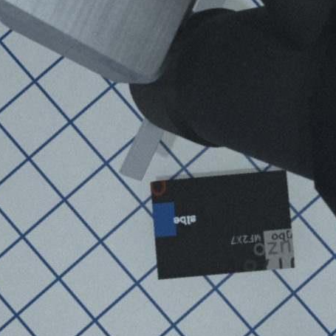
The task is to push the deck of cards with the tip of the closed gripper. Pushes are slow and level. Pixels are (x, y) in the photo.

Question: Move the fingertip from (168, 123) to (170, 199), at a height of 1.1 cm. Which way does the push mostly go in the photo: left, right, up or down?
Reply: down

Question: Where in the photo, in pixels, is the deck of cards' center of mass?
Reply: (222, 222)

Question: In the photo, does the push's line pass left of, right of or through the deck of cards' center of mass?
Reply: Left of it

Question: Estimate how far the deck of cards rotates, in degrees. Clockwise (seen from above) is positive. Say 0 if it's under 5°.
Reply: -21
